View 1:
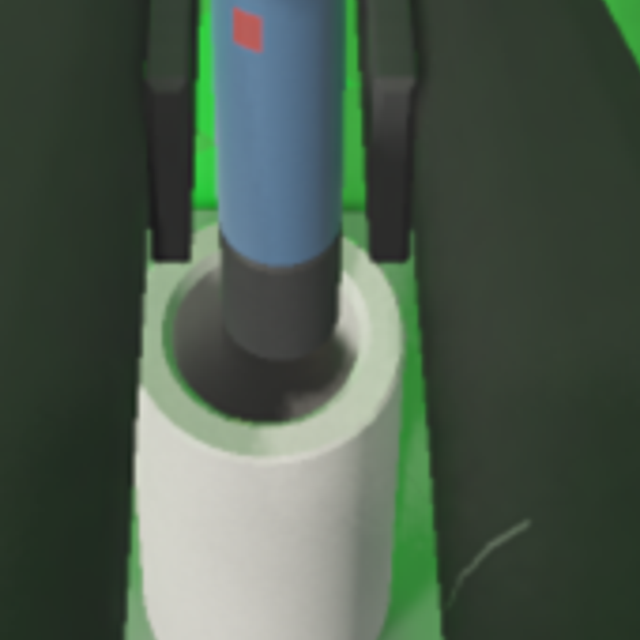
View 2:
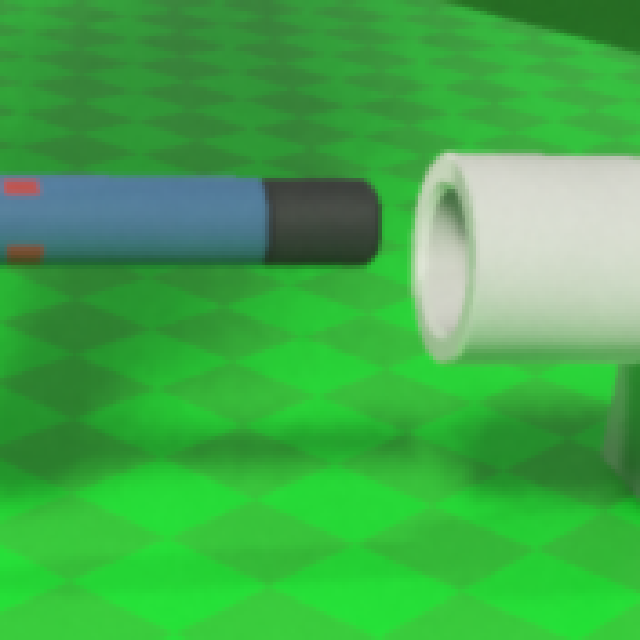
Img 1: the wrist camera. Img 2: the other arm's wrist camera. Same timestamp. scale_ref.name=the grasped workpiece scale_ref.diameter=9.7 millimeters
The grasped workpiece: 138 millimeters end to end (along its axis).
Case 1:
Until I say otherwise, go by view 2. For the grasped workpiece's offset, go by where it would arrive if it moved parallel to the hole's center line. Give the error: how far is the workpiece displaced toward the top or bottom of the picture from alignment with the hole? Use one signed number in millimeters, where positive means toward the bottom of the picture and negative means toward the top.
-4 mm
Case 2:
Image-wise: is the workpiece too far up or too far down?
Too far up
